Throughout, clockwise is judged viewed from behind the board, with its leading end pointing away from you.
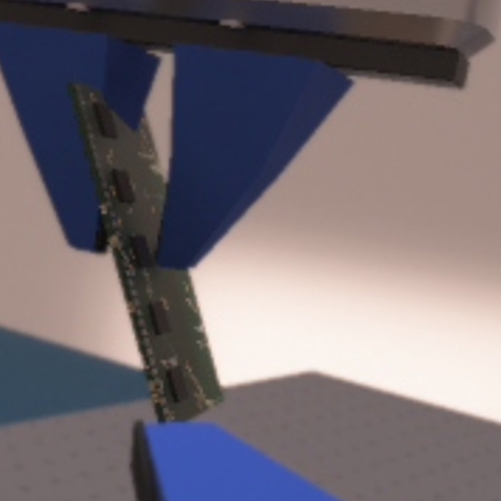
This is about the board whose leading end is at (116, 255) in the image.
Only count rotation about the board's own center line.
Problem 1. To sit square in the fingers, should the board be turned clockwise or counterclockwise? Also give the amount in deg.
counterclockwise, 26°
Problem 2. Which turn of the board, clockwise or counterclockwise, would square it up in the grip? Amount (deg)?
counterclockwise, 26°
